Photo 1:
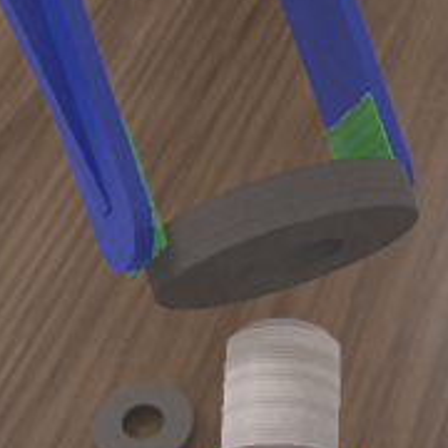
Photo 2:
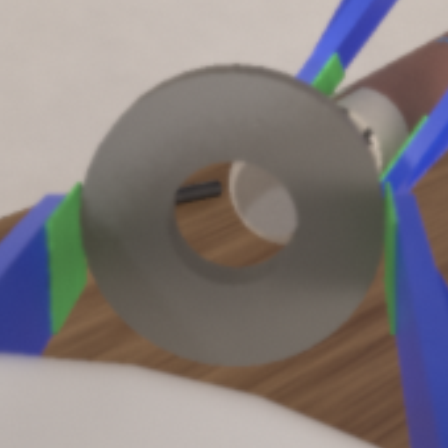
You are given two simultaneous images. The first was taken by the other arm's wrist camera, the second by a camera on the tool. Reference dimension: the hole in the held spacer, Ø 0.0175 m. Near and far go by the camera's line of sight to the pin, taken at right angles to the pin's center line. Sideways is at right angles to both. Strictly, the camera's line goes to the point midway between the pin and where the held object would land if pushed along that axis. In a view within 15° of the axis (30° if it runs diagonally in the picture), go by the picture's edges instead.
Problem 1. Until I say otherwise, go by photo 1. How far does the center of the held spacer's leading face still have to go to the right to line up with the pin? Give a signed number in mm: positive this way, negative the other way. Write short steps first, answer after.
Leading end at (289, 261), pin at (284, 335)
Gap along the axis ≈ 11.2 mm
Pushed straight on, it lands at (287, 330)
Its miss has a component of 2.8 px to the right
Scale that way ≈ 6.86 px/mm
Offset = 2.8 / 6.86 = 0.4 mm
Answer: -0.4
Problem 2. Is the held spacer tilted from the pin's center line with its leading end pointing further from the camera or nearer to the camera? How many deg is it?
further, 13°
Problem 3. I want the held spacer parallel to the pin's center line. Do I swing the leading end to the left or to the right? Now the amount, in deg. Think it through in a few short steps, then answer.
Leading end at (289, 261)
10 mm back along its center line: (268, 198)
If it were straight, that would be at (292, 201)
The difference has a component of 23.7 px to the left
At about 6.66 px/mm, that's 23.7 / 6.66 = 3.6 mm
Its back end leans asin(3.6 / 10) = 21° that way, so its leading end points to the right
Answer: left, 21°
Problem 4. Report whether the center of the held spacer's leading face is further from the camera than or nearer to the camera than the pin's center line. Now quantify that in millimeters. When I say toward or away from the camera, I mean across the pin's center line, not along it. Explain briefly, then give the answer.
Photo 1: leading end at (289, 261), pin at (284, 335)
Photo 2: leading end at (236, 208), pin at (271, 196)
Let g be the gap along the axis, d the offset away from photo 1's camera, and s the offset to the right in photo 1
s ≈ 0.4 mm
In photo 1 it looks 11.0 mm out along the axis: 0.92 g - 0.38 d = 11.0
In photo 2 it looks 5.0 mm out along the axis: 0.55 g + 0.73 d + 0.4 s = 5.0
Solving: g = 11.2 mm, d = -1.8 mm
Answer: nearer, 1.8 mm
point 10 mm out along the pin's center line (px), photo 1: (286, 273)
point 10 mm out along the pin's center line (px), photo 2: (238, 217)
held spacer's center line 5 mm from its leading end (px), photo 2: (233, 219)
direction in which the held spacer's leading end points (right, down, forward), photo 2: [0.01, -0.23, 0.97]
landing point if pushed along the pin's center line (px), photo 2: (273, 185)
